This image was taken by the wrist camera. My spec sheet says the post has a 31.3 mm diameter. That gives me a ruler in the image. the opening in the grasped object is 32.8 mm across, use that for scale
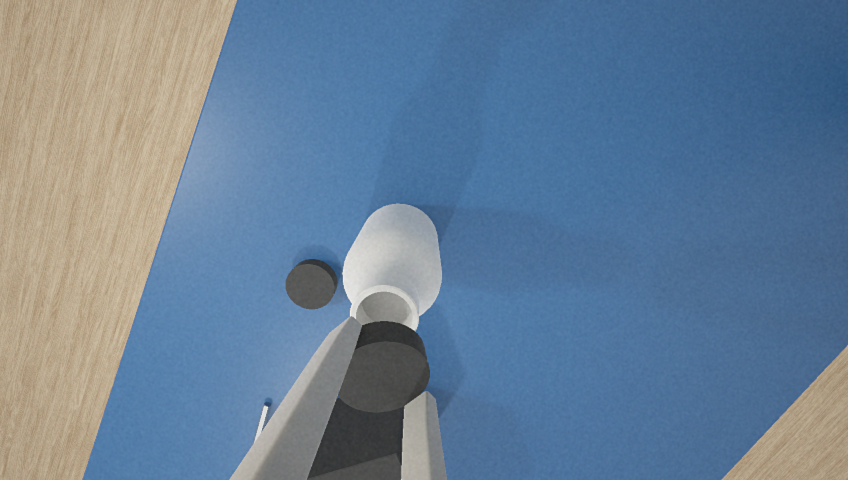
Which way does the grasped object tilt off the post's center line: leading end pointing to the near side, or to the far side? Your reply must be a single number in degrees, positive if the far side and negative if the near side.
-9

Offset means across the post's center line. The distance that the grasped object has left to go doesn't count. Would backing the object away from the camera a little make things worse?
Yes

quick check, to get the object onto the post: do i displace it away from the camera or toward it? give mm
toward the camera, 4.4 mm

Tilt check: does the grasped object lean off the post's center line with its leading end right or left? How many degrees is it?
11° left

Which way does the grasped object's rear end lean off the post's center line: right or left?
Right
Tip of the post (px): (384, 317)
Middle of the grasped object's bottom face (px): (380, 356)
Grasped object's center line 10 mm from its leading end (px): (382, 375)
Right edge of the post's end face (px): (417, 323)
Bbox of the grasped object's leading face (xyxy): [334, 320, 424, 388]
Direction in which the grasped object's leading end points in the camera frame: [-0.15, -0.47, 0.87]
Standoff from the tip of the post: 23.8 mm
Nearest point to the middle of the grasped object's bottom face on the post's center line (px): (378, 346)
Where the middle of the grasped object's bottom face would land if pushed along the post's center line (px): (385, 326)
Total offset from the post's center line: 4.6 mm
